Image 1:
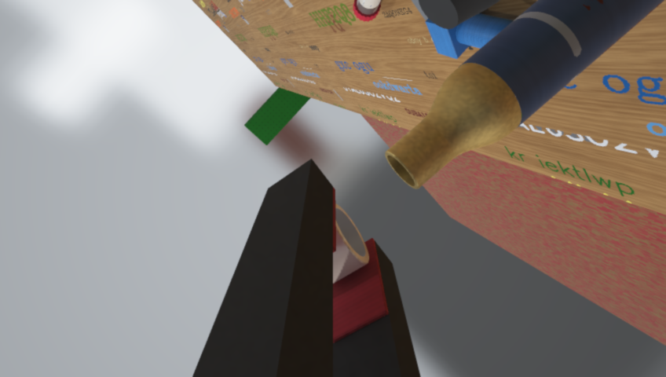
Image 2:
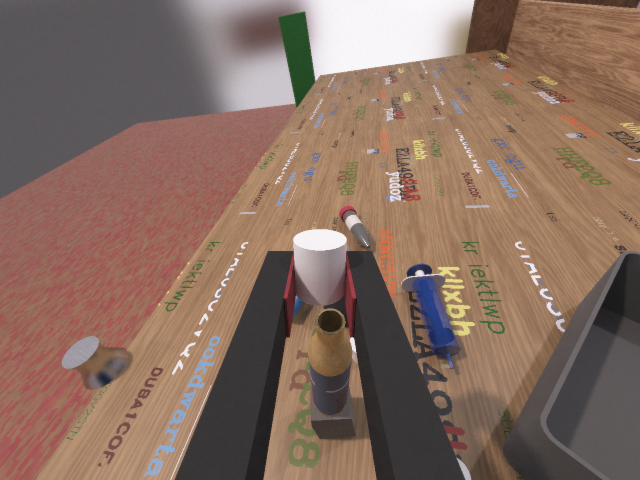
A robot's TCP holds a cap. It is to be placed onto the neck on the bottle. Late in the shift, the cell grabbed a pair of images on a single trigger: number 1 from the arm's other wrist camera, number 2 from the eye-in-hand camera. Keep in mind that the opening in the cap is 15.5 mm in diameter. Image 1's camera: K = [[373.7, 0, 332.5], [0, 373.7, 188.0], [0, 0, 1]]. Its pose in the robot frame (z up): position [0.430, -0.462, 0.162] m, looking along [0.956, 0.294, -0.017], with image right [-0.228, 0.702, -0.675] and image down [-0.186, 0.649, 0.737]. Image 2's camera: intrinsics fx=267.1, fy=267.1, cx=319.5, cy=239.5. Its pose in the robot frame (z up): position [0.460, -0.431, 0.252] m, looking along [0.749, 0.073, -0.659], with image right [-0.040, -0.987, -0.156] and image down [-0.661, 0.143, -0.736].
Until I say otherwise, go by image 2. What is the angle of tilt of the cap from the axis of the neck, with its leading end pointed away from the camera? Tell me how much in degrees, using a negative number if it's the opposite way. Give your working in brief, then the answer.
If it were straight, the cap would be seen about 38° from end-on
It's seen about 56° from end-on
Its tail end leans 56 - 38 = 18° away from the camera, so its leading end points toward the camera
Answer: -18

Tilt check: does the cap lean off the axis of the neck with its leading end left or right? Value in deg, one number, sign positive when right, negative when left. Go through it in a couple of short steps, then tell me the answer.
Leading end at (320, 291)
20 mm back along its center line: (320, 246)
If it were straight, that would be at (318, 255)
The difference has a component of 1.1 px right
At about 2.75 px/mm, that's 1.1 / 2.75 = 0.4 mm
Its tail end leans asin(0.4 / 20) = 1° that way, so its leading end points left
Answer: -1

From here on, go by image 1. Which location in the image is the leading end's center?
(350, 231)

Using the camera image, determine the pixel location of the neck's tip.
(400, 170)

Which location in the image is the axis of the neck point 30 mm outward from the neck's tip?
(318, 241)

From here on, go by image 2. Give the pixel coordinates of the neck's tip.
(330, 320)

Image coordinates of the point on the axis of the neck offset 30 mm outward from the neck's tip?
(330, 277)

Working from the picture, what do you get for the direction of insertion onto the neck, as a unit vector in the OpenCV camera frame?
[0.02, 0.75, 0.66]

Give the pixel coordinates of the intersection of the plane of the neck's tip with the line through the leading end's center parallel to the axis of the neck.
(321, 320)

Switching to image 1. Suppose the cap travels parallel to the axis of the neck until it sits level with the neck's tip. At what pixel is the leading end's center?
(408, 181)
